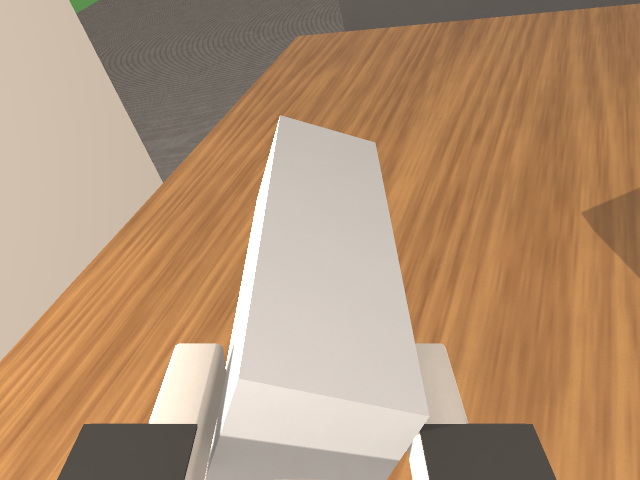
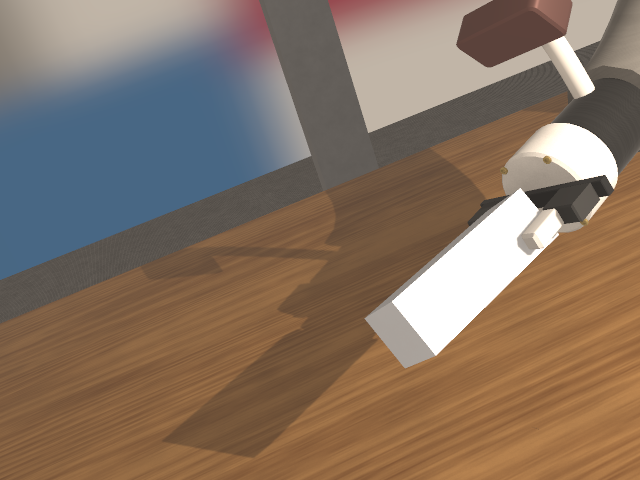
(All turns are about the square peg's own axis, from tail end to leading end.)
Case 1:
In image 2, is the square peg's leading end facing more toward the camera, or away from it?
Toward
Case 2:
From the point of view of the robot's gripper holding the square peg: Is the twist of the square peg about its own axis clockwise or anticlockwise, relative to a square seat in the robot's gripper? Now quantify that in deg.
Clockwise, 17.0°
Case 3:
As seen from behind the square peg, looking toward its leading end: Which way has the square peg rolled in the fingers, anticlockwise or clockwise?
Clockwise
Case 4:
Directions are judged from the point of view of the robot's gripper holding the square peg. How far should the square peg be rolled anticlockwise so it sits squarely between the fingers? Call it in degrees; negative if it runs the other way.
17.0
